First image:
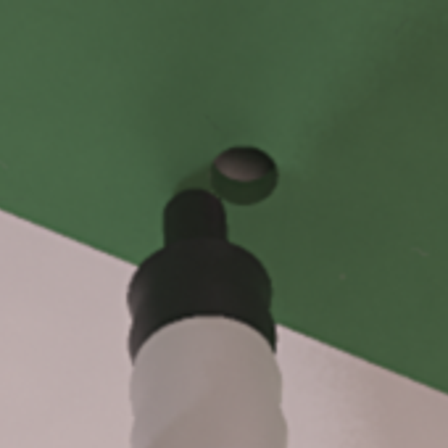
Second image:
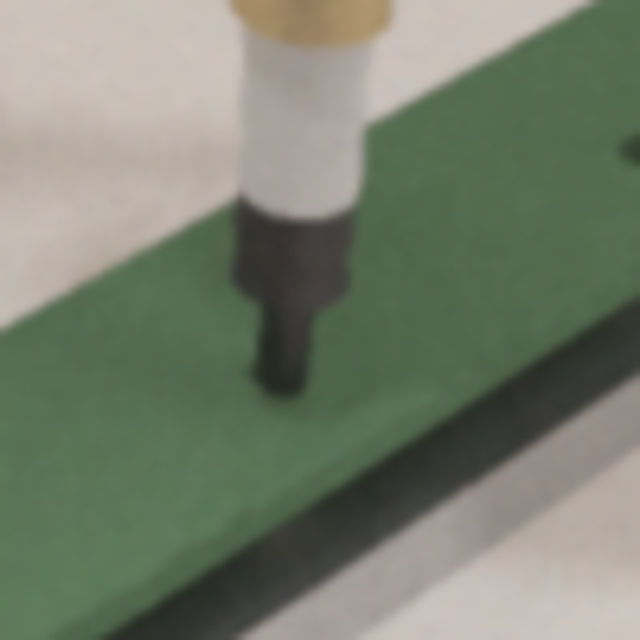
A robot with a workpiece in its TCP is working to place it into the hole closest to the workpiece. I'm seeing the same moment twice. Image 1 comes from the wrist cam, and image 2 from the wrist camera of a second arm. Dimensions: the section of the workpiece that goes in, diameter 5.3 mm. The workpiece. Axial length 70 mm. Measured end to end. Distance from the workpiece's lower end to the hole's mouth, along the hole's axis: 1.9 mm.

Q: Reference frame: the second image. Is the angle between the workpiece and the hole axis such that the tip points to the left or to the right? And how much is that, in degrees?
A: left, 4.0°
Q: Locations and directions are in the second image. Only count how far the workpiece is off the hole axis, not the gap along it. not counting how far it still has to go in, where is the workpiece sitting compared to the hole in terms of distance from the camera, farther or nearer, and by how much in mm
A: nearer, 4.5 mm
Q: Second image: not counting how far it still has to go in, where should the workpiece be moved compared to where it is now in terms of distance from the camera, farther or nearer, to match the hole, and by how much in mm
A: farther, 4.5 mm
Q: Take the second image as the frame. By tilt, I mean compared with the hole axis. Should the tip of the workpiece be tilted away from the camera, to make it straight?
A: Yes
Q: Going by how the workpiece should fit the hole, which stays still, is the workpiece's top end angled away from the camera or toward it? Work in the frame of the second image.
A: The top end is angled 4.4 degrees away from the camera.
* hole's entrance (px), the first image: (243, 176)
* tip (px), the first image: (193, 209)
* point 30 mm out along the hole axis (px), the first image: (228, 411)
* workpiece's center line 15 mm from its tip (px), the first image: (201, 325)
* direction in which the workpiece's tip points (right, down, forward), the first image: [0.00, -0.73, 0.68]
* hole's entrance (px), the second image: (276, 372)
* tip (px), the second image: (281, 386)
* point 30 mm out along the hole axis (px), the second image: (274, 83)
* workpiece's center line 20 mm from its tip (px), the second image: (296, 189)
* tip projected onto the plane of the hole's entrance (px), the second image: (281, 402)
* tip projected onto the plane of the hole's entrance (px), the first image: (194, 196)
